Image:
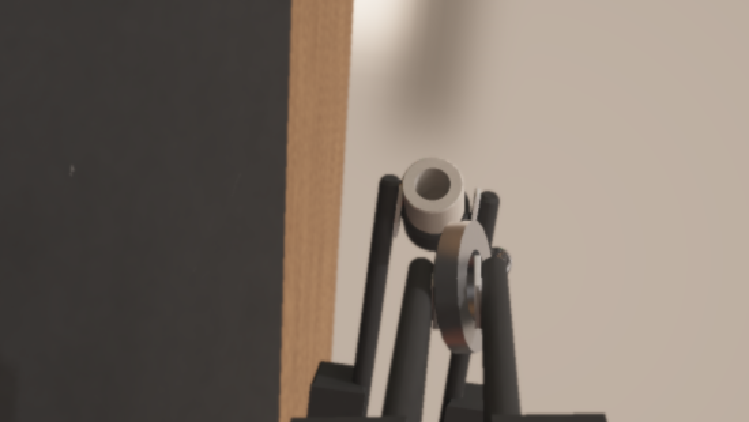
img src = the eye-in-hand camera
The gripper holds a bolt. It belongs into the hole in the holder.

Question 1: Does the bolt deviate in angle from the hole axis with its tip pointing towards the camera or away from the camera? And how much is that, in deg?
31° away

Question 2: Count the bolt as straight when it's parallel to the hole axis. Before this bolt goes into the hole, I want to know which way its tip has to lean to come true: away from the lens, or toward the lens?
Toward the lens

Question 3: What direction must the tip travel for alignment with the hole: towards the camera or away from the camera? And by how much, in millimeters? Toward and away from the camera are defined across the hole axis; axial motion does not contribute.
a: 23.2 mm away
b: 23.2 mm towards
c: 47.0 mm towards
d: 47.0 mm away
a

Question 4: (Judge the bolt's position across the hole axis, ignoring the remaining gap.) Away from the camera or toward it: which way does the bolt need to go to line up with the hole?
away

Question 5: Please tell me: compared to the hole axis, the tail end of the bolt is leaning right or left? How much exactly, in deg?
16° left

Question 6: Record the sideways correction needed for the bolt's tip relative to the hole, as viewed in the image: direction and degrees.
Left, 16°

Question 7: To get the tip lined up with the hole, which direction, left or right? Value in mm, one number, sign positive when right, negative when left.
-14.7

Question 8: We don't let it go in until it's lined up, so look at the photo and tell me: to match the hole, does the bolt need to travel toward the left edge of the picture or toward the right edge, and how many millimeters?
Toward the left edge, 14.7 mm

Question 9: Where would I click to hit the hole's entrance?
(432, 184)

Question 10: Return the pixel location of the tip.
(496, 262)

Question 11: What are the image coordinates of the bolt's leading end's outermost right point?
(511, 262)

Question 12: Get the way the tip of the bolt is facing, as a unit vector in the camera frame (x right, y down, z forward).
[0.23, -0.18, 0.96]

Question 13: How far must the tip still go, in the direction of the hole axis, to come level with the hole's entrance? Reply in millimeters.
4.1 mm

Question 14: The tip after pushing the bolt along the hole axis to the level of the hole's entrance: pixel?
(495, 268)

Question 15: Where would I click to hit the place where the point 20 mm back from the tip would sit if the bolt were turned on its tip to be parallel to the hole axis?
(498, 229)
